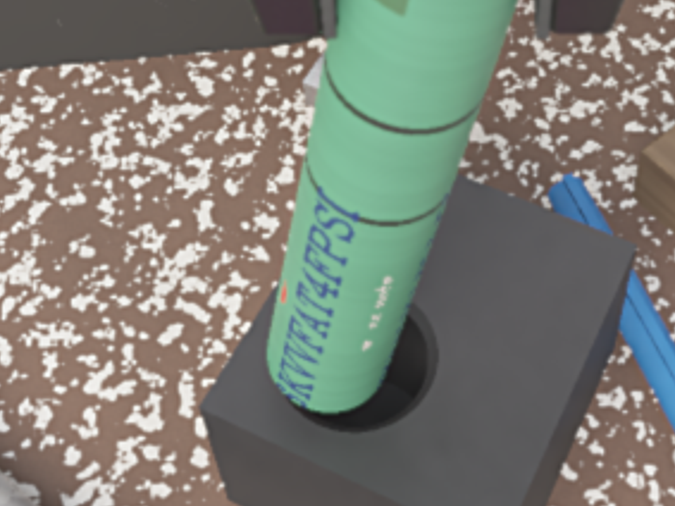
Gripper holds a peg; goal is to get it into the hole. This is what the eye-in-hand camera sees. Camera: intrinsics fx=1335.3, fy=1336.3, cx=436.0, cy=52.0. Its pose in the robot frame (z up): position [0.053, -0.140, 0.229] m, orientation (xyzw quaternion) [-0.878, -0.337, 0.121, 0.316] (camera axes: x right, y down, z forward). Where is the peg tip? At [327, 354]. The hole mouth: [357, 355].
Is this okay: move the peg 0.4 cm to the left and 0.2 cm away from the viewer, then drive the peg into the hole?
Not yet. That move goes the wrong way. Tilt the peg's upper end 10 degrees to the left and 2 degrees away from the viewer, pivoting on its lower end. Shift the peg 0.4 cm to the right and 0.2 cm away from the viewer. Then slide it straight in.

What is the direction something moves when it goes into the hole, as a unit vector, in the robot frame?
[0.00, 0.00, -1.00]

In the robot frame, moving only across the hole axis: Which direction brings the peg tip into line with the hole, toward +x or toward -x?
+x

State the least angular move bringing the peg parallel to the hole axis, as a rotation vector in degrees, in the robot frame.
[7, -8, 0]

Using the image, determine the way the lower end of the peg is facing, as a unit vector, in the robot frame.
[-0.14, -0.12, -0.98]

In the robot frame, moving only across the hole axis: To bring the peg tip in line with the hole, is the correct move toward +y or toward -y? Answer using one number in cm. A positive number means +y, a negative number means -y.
0.4
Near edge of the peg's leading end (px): [333, 411]
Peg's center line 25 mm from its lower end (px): [349, 273]
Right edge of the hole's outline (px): [427, 345]
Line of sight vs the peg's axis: 27 degrees
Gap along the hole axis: 0.5 cm
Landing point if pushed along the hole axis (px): [329, 368]
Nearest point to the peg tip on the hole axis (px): [355, 341]
